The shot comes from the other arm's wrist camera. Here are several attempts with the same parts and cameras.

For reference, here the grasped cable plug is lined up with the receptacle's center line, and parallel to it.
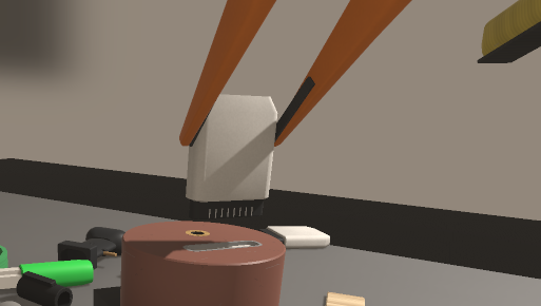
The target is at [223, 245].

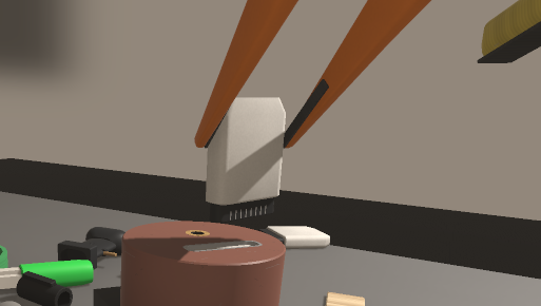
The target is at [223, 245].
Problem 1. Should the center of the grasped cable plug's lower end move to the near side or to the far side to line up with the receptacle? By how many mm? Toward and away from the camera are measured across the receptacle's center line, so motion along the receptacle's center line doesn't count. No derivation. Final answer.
near side, 4.6 mm

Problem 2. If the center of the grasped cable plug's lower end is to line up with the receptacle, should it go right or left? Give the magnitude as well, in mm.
left, 6.4 mm

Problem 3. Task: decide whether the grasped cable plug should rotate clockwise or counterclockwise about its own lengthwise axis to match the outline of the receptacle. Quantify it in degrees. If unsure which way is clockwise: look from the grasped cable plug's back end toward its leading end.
clockwise, 11°

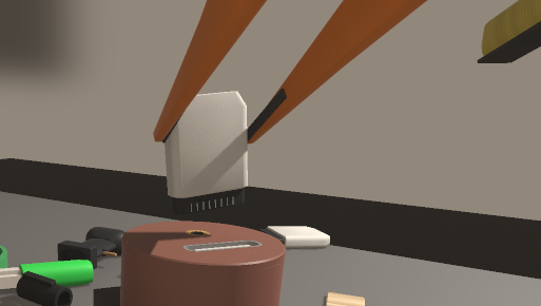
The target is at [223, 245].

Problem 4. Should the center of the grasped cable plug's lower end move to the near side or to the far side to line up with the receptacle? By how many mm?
near side, 12.7 mm

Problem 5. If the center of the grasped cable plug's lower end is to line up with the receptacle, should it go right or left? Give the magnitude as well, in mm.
right, 7.3 mm

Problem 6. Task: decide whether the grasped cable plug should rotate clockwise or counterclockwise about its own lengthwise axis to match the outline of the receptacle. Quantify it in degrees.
counterclockwise, 3°

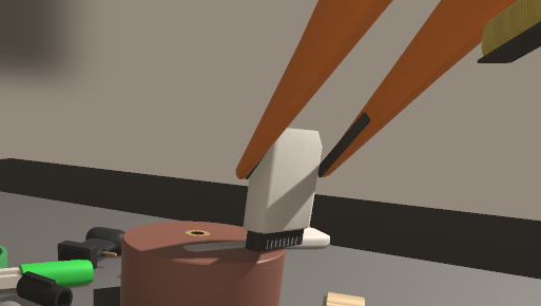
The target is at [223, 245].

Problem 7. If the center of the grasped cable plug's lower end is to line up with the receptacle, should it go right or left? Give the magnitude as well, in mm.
left, 20.3 mm

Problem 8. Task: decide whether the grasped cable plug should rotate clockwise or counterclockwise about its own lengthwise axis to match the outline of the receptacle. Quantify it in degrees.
clockwise, 17°

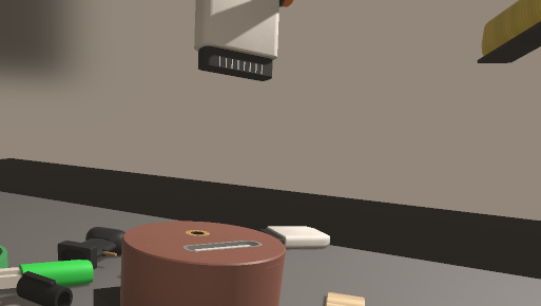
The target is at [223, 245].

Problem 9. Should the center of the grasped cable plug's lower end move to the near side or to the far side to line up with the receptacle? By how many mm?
near side, 9.3 mm

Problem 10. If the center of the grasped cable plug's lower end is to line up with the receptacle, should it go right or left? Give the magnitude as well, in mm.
right, 1.0 mm

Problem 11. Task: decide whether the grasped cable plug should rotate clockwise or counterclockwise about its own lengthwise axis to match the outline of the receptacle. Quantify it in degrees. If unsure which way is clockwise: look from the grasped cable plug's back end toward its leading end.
clockwise, 2°

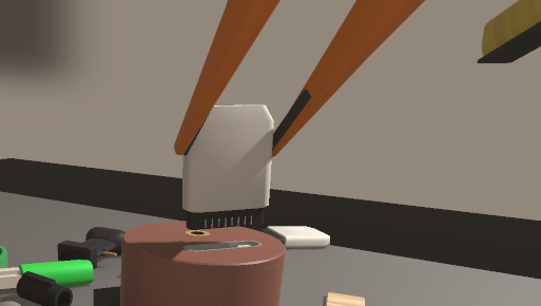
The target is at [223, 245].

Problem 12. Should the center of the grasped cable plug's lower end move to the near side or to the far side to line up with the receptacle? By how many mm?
0.0 mm

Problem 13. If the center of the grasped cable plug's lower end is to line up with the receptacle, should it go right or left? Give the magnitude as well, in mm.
0.0 mm

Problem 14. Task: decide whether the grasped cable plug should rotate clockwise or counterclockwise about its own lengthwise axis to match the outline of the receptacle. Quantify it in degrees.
counterclockwise, 8°

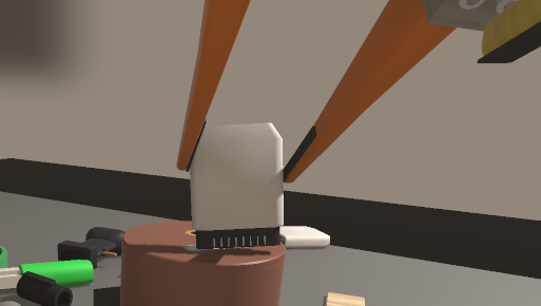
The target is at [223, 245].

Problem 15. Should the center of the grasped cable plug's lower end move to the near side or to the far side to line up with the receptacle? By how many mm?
far side, 7.1 mm

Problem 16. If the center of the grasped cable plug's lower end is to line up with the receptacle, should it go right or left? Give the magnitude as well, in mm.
left, 5.8 mm

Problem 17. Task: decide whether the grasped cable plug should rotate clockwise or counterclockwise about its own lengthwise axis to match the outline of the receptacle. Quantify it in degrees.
counterclockwise, 22°
